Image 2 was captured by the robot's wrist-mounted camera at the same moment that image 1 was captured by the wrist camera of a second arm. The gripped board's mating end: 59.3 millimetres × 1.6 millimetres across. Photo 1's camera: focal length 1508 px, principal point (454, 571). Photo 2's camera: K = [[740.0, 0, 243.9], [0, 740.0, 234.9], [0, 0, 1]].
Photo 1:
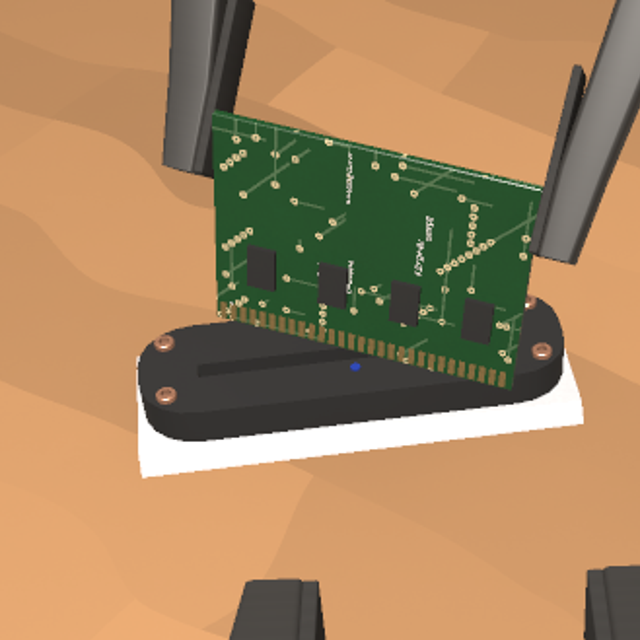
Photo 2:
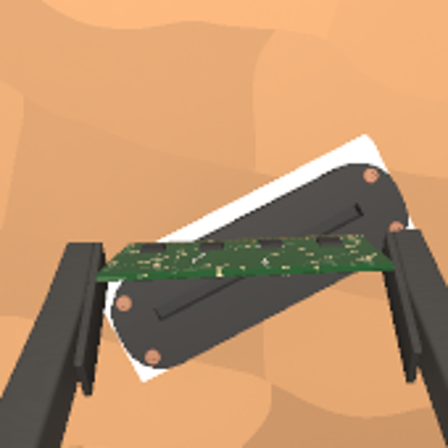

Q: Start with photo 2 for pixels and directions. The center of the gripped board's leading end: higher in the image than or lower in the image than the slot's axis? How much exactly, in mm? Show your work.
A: Leading end at (244, 241), slot at (260, 261)
Gap along the axis ≈ 6.2 mm
Pushed straight in, it lands at (241, 239)
Its miss has a component of 22.5 px toward the top of the picture
Scale that way ≈ 3.73 px/mm
Offset = 22.5 / 3.73 = 6.0 mm
=> higher, 6.0 mm
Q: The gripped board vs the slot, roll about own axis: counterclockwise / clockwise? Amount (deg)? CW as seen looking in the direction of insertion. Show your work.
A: Across its leading end, its midline runs from (132, 246) to (355, 237)
Matched to the slot, that would run from (145, 291) to (344, 191)
So it's rolled about 25° clockwise
=> clockwise, 25°
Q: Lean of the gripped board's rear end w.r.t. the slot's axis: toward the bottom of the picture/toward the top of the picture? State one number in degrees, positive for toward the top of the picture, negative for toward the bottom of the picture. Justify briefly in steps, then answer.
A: Leading end at (244, 241)
30 mm back along its center line: (244, 261)
If it were straight, that would be at (259, 254)
The difference has a component of 6.9 px toward the bottom of the picture
At about 4.57 px/mm, that's 6.9 / 4.57 = 1.5 mm
Its rear end leans asin(1.5 / 30) = 3° that way, so its leading end points toward the top of the picture
=> -3
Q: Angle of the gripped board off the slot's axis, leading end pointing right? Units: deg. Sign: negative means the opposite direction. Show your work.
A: Leading end at (244, 241)
30 mm back along its center line: (244, 261)
If it were straight, that would be at (259, 254)
The difference has a component of 14.4 px left
At about 4.56 px/mm, that's 14.4 / 4.56 = 3.2 mm
Its rear end leans asin(3.2 / 30) = 6° that way, so its leading end points right
=> 6
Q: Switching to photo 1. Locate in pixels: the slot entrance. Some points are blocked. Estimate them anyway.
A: (352, 352)
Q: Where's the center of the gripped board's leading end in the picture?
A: (363, 351)
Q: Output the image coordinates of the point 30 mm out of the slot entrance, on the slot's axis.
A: (341, 225)
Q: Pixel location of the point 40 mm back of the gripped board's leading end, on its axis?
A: (374, 168)
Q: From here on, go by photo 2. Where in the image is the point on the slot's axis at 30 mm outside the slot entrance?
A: (277, 277)
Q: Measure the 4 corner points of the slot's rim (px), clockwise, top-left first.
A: (153, 309), (357, 203), (364, 215), (160, 321)
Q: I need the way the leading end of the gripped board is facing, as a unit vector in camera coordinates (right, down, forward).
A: [0.00, -0.13, 0.99]
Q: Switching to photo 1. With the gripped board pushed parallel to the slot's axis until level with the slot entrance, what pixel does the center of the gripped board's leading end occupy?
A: (365, 376)
